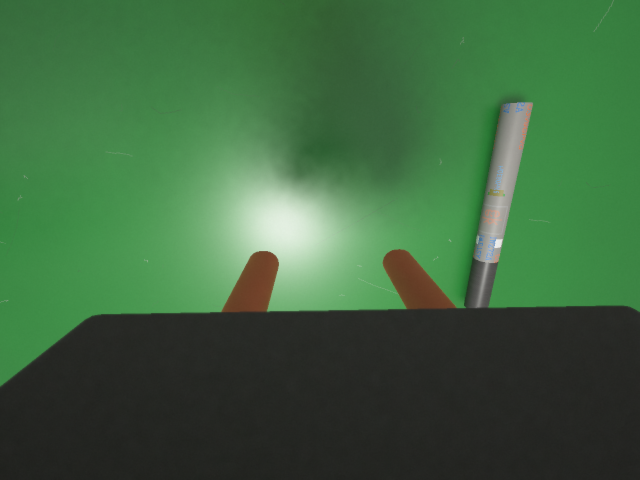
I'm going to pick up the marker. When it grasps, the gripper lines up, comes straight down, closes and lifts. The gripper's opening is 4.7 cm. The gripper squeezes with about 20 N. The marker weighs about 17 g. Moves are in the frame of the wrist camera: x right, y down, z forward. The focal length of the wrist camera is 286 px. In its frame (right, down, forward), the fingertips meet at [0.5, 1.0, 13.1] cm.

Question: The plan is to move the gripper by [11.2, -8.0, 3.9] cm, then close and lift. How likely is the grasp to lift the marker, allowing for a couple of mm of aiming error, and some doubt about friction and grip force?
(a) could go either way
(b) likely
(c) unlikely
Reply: a

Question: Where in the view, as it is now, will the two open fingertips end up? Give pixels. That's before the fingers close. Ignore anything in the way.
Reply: [477, 122] and [555, 122]

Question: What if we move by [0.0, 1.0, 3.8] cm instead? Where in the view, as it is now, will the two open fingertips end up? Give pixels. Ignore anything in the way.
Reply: [288, 273] and [367, 272]

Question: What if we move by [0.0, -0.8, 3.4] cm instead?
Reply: [288, 242] and [369, 241]

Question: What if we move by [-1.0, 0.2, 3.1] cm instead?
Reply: [269, 260] and [351, 259]

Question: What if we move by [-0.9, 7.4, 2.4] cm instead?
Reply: [268, 396] and [355, 394]
